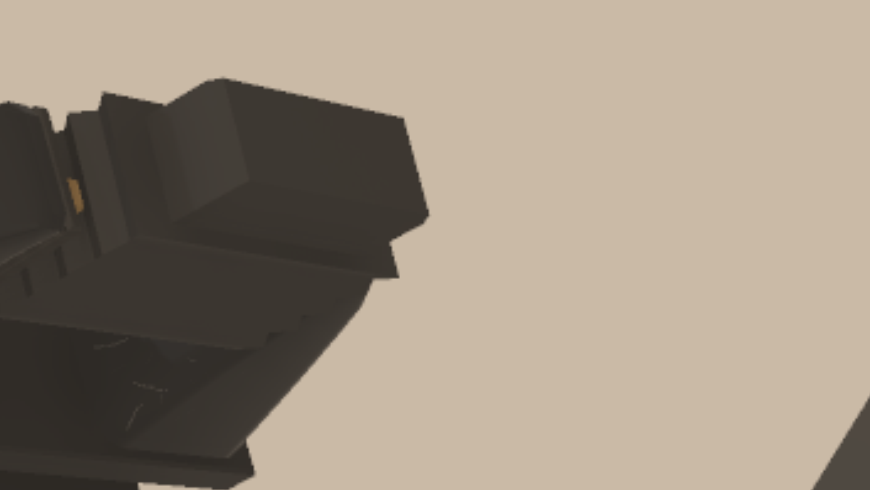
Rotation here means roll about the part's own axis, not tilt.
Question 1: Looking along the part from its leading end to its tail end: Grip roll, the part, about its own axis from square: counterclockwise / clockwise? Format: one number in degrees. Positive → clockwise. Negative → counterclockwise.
0
